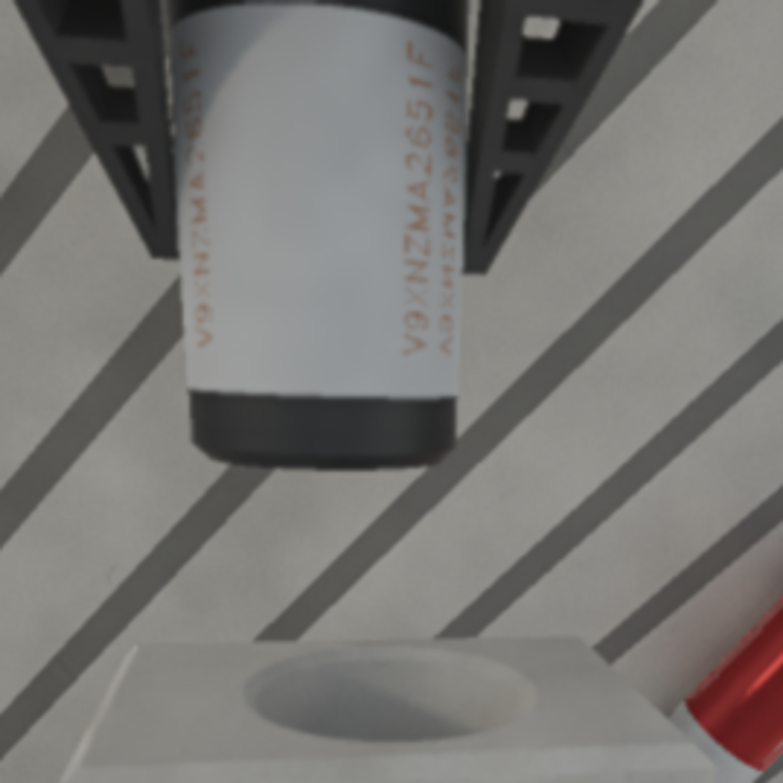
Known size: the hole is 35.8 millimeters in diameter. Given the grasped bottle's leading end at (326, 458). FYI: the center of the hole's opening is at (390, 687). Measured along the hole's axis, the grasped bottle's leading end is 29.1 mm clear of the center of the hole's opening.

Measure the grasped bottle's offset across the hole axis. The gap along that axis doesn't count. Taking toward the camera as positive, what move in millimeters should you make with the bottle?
7.2 mm

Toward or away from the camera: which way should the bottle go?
Toward the camera

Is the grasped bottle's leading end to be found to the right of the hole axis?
No
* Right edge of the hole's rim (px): (522, 687)
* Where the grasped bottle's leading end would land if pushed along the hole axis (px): (328, 670)
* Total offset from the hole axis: 11.0 mm
